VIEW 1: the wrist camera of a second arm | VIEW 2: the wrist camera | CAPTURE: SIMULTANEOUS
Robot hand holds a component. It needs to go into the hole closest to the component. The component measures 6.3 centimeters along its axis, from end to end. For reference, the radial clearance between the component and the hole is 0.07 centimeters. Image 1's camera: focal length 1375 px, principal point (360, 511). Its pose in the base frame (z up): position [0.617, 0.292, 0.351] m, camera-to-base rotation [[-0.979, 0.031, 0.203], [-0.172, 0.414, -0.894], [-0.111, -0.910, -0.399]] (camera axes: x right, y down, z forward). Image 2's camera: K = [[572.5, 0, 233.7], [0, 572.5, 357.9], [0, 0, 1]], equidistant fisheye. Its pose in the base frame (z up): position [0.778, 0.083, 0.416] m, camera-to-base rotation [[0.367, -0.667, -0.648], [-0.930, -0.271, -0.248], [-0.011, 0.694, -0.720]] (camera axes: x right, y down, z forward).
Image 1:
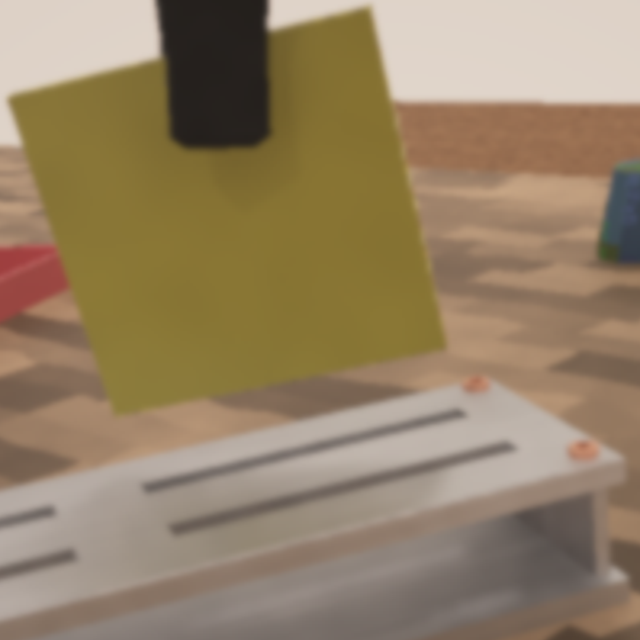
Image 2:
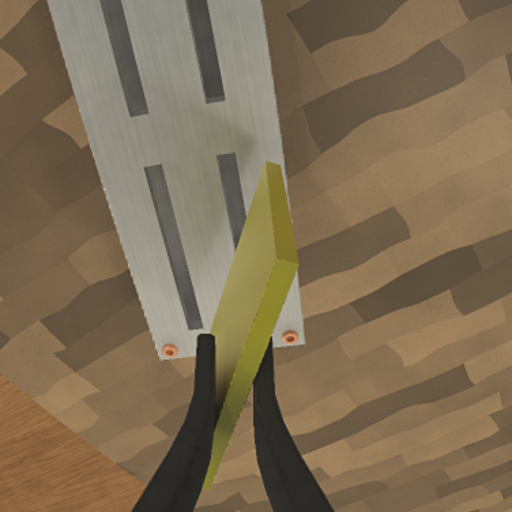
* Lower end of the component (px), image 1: (278, 380)
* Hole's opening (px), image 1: (309, 449)
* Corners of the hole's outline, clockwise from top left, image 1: (139, 484), (457, 408), (469, 416), (146, 493)
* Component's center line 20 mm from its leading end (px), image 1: (251, 282)
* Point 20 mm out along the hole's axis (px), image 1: (295, 353)
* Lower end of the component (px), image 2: (239, 261)
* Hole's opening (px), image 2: (242, 246)
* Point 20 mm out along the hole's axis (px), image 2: (242, 281)
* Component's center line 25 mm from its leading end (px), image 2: (239, 303)
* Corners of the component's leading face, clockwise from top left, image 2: (265, 160), (280, 164), (218, 347), (205, 344)
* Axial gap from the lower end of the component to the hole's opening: 15.5 mm
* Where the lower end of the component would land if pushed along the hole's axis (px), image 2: (240, 235)
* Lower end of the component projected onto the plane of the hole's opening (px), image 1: (289, 454)

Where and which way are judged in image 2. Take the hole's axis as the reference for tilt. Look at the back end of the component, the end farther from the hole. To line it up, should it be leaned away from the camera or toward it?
Away

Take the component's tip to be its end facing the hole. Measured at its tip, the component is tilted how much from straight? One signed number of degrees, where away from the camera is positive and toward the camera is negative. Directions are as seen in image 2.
+7°

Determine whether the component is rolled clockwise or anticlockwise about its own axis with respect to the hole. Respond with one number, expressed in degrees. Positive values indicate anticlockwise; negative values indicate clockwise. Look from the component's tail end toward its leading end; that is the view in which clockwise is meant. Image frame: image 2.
-25

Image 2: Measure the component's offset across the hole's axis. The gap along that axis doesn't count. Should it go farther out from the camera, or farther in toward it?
Farther out from the camera, 4.1 mm.

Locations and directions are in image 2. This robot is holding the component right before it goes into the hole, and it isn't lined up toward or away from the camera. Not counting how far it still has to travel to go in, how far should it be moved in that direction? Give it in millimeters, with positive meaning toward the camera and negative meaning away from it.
-4.1 mm

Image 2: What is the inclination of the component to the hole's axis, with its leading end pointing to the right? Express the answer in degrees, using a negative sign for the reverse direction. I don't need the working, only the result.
0

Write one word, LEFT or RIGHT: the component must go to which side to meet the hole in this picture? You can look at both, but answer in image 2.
RIGHT

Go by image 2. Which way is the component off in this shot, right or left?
It's off to the left.

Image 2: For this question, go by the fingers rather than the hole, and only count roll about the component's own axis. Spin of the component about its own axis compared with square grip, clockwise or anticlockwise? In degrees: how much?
16° clockwise

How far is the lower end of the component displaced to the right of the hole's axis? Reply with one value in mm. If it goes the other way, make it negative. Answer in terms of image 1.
-4.0

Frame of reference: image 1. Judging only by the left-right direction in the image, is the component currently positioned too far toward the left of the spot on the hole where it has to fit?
Yes

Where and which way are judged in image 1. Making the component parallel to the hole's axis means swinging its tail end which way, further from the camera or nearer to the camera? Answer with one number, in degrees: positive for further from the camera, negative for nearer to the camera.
1

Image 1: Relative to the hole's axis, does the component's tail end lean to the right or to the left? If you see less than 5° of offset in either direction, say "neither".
Left

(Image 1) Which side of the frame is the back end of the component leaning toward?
Left

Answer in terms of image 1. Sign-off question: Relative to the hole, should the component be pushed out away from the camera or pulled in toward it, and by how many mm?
Out away from the camera, 1.4 mm

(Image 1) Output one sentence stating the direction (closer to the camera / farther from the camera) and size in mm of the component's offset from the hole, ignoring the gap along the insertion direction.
The component is 1.4 mm closer to the camera.
